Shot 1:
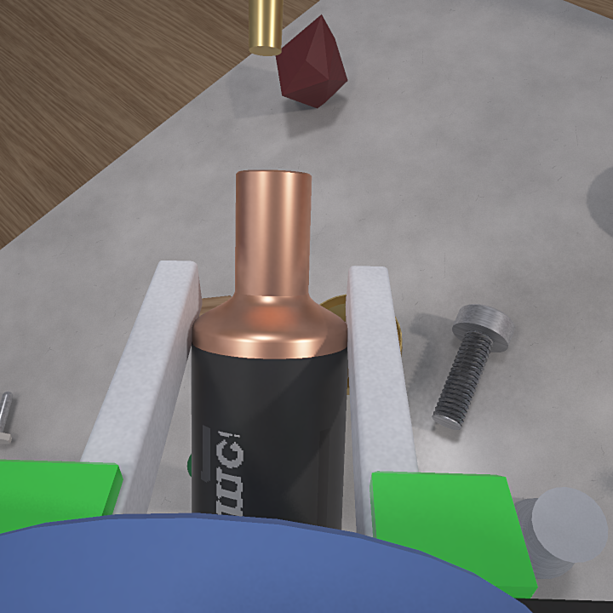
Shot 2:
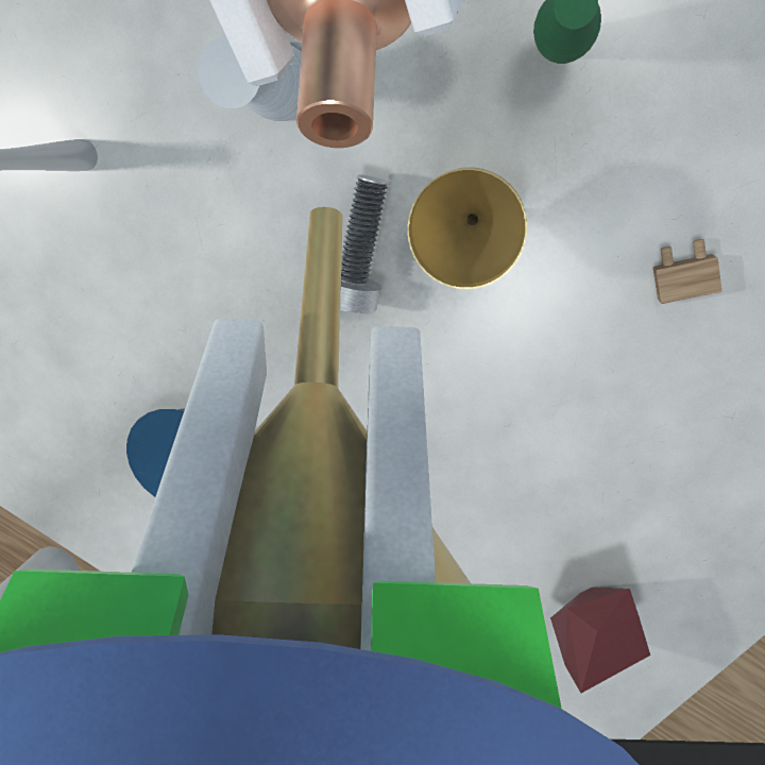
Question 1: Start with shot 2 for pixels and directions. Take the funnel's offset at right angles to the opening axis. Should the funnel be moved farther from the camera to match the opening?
Yes

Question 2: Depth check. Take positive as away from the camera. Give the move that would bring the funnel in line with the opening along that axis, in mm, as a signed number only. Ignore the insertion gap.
+5.0

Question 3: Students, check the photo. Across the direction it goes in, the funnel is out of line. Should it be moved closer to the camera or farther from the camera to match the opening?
Farther

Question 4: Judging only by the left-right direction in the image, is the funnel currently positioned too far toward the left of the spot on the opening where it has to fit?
Yes
